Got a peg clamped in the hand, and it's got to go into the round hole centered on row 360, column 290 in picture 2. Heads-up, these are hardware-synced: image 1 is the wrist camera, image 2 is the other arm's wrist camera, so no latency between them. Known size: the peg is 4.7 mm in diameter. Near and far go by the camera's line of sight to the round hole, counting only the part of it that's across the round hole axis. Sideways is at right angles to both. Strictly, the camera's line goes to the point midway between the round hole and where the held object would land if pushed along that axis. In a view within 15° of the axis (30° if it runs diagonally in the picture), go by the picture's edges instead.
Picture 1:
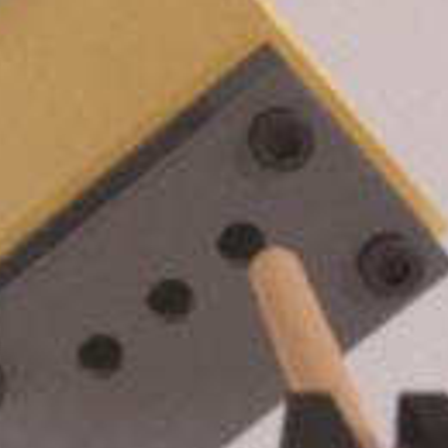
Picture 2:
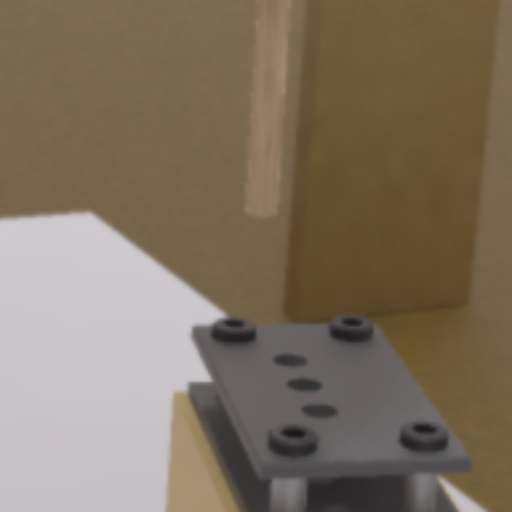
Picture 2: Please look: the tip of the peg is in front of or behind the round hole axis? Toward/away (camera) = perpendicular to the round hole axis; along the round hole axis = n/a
behind
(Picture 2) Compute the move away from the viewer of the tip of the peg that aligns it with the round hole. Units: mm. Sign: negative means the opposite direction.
-2.3
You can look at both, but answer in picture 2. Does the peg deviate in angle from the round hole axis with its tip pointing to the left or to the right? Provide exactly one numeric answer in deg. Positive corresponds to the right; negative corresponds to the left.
1
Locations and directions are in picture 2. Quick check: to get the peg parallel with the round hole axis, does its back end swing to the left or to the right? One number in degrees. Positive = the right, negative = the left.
1
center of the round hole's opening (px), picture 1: (241, 244)
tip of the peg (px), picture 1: (275, 272)
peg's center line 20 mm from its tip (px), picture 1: (316, 372)
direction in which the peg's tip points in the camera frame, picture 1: [0.04, -0.17, 0.98]
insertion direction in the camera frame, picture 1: [0.01, -0.17, 0.98]
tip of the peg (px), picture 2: (261, 212)
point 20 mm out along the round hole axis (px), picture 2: (300, 235)
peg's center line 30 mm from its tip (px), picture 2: (273, 16)
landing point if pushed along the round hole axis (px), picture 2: (251, 352)
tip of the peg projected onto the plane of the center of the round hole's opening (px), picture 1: (236, 188)
